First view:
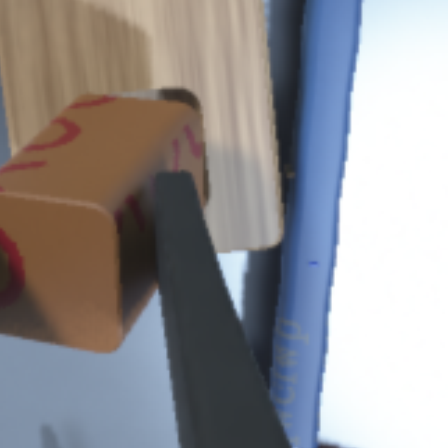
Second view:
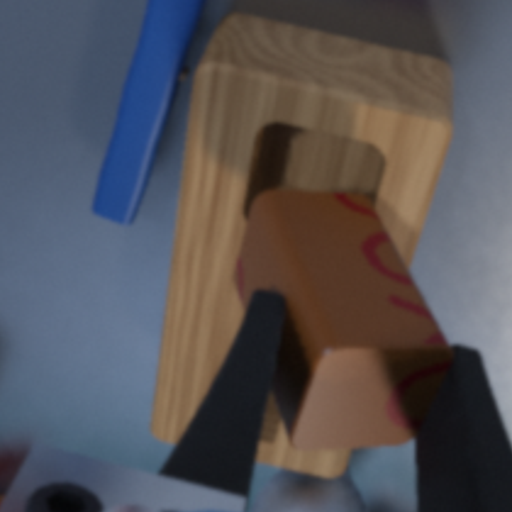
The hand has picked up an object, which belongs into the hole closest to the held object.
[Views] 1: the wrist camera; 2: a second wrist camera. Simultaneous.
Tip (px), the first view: [137, 160]
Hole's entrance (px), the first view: [137, 157]
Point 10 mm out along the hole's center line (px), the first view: [141, 186]
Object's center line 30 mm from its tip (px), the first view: [42, 271]
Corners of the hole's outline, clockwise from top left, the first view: [60, 99], [199, 84], [212, 214], [76, 228]
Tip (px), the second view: [301, 241]
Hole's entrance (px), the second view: [312, 188]
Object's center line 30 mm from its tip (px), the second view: [371, 399]
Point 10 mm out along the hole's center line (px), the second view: [303, 227]
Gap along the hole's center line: 9.0 mm
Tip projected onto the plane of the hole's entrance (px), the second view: [309, 205]
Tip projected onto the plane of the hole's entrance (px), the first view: [133, 136]

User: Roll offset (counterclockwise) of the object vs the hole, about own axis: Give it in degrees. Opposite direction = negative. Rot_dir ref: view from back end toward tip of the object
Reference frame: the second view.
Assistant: -4

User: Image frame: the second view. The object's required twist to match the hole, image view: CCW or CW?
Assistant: CCW

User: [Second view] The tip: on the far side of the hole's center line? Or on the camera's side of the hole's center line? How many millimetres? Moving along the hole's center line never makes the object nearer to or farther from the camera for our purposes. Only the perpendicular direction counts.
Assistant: Far side, 3.1 mm

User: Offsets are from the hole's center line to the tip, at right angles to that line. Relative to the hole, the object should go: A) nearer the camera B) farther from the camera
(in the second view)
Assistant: A

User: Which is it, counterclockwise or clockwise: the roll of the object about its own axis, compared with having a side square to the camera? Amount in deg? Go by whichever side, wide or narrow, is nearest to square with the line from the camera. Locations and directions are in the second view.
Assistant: Clockwise, 33 deg
